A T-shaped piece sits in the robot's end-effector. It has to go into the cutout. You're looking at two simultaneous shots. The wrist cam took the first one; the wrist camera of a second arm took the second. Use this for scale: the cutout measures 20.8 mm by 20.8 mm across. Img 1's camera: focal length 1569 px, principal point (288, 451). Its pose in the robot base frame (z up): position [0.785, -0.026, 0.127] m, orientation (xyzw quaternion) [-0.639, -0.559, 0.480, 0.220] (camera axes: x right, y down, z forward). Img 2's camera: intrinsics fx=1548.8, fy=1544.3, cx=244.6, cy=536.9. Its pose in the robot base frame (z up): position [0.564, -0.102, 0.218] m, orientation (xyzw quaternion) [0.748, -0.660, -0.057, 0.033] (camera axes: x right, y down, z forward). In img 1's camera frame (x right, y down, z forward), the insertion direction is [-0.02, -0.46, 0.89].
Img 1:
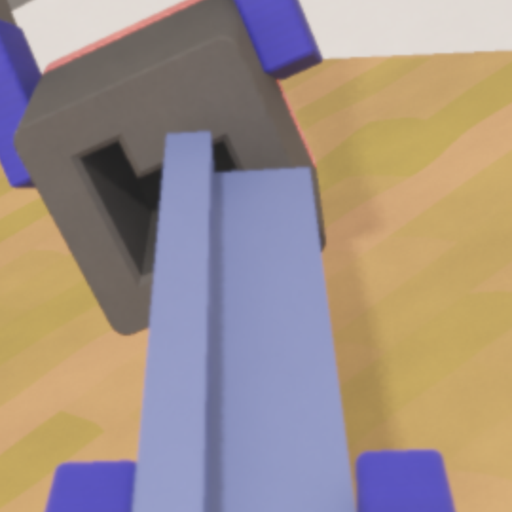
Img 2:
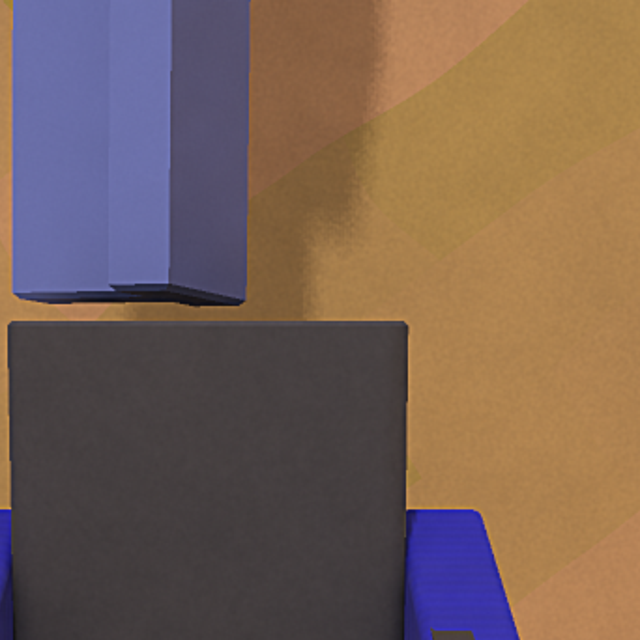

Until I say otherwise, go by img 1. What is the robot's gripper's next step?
Tilt the T-shaped piece's tail end 3° toward the camera, pivoting on its tip. Roll it 21° counterclockwise, as seen from its tail end. Shift the T-shaped piece 10.4 mm left and 1.4 mm away from the camera. Then slide it straight in.
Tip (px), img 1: (241, 194)
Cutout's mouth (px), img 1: (172, 193)
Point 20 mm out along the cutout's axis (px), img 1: (166, 238)
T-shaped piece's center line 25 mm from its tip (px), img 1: (243, 263)
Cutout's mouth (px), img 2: (211, 322)
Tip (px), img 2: (118, 300)
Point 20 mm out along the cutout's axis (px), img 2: (210, 120)
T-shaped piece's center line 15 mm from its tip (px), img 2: (119, 153)
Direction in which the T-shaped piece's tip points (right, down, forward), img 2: [-0.01, 1.00, 0.07]
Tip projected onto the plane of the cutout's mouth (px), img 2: (118, 322)
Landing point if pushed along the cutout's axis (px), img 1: (241, 190)

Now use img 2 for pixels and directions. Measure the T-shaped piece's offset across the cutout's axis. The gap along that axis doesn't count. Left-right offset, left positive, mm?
9.5 mm

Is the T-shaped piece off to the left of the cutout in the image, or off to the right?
It's off to the left.
